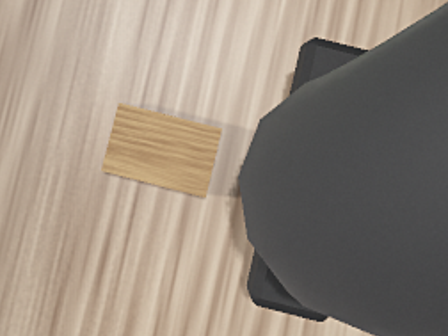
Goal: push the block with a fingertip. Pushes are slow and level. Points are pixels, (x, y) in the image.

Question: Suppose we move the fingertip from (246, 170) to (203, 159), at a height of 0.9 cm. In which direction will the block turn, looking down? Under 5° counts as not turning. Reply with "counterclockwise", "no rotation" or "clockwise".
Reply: no rotation

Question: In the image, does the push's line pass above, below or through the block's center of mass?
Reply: Through it

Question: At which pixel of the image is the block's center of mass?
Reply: (162, 148)
